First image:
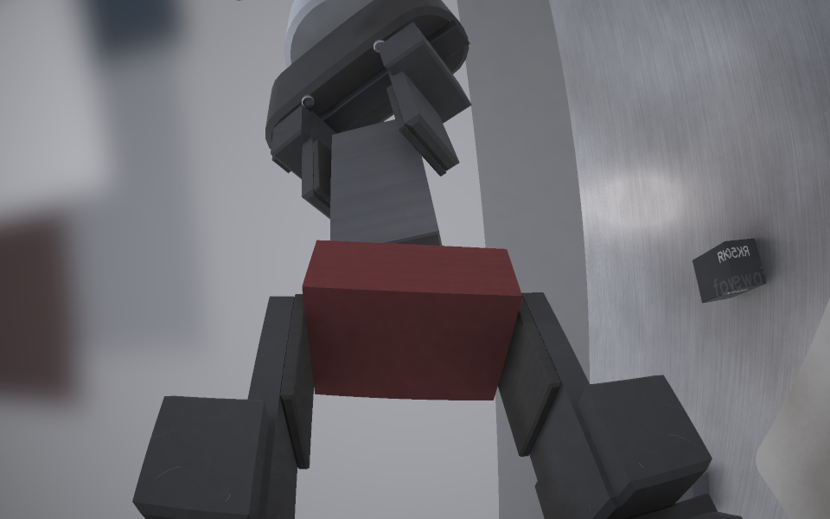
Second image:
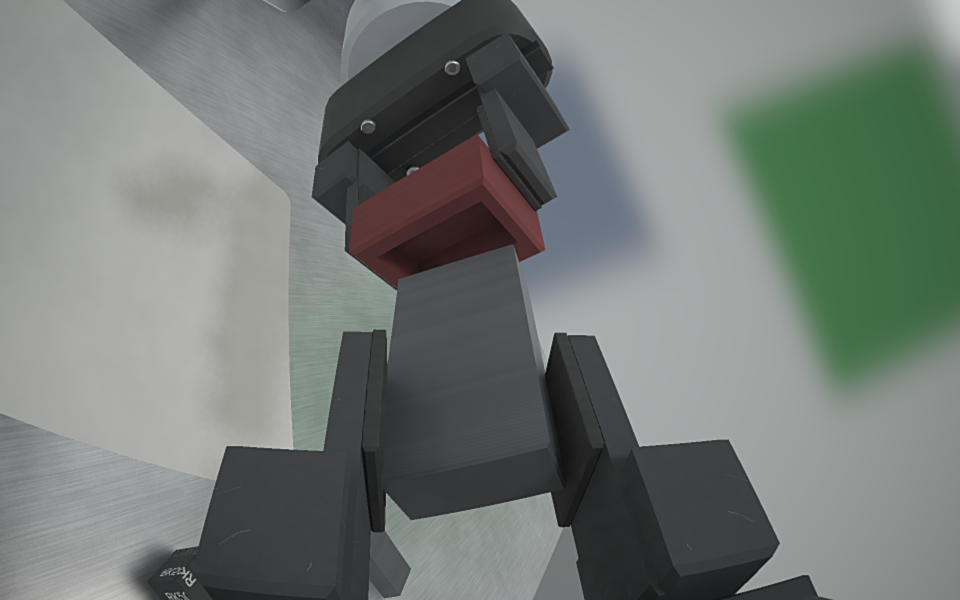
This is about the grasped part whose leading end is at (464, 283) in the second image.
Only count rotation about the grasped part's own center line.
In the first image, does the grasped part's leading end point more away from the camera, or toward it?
toward
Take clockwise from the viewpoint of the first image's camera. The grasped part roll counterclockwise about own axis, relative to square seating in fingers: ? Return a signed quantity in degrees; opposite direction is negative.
-24
